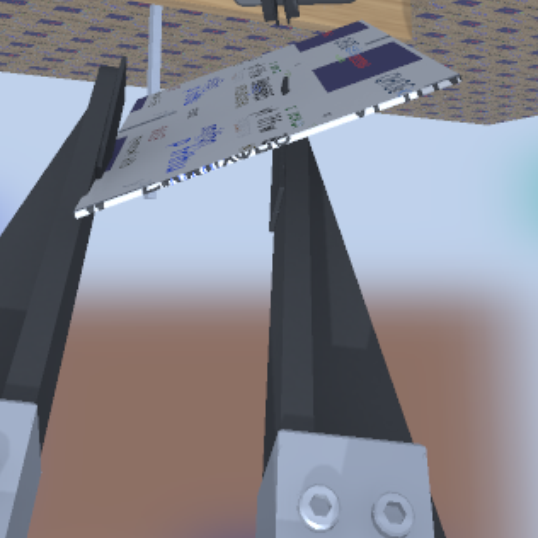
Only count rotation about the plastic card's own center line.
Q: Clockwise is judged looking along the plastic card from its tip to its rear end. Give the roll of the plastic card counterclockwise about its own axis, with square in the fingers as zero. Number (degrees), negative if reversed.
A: -27
